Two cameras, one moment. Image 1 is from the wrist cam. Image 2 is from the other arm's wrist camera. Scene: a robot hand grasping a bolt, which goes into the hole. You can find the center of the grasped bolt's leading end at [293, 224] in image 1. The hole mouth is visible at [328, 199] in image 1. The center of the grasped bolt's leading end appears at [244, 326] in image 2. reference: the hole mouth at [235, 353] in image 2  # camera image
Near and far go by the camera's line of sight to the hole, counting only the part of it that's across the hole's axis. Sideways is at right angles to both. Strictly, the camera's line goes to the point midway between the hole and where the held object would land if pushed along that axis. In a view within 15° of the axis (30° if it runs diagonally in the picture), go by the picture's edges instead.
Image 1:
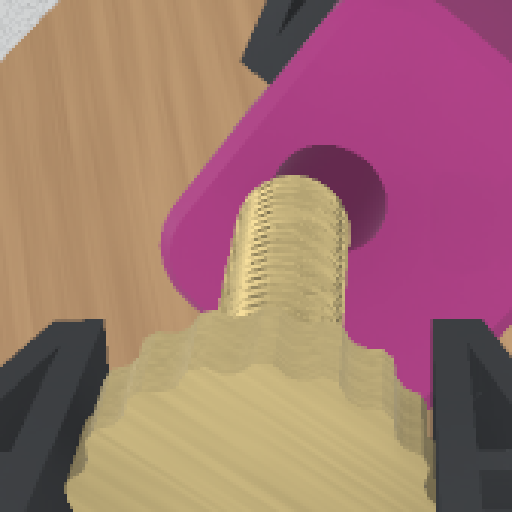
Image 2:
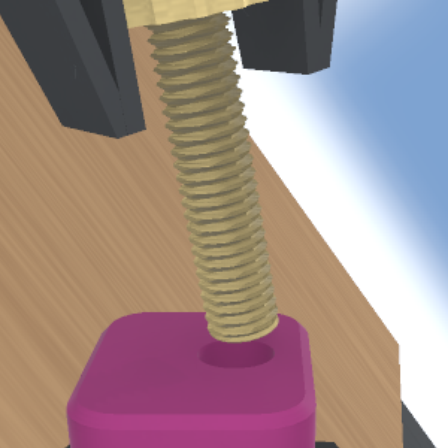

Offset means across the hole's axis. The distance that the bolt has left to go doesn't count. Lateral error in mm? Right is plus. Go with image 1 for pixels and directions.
-2 mm
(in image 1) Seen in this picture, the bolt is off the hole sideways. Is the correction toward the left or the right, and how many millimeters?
Toward the right, 2 mm
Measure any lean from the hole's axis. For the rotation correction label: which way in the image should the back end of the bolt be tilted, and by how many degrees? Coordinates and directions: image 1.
Left, 9°
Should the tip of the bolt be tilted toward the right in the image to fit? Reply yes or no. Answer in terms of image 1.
yes
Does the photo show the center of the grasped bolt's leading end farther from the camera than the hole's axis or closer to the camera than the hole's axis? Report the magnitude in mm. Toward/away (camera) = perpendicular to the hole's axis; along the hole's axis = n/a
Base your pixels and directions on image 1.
3 mm farther
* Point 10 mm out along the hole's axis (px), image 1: [306, 236]
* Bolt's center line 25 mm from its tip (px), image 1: [279, 332]
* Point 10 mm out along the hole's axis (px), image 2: [234, 294]
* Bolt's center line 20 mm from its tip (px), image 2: [222, 209]
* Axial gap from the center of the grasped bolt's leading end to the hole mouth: 3 mm
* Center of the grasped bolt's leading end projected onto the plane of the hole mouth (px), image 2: [244, 346]
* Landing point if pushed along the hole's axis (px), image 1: [301, 212]
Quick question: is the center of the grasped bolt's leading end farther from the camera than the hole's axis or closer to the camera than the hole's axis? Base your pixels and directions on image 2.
Farther
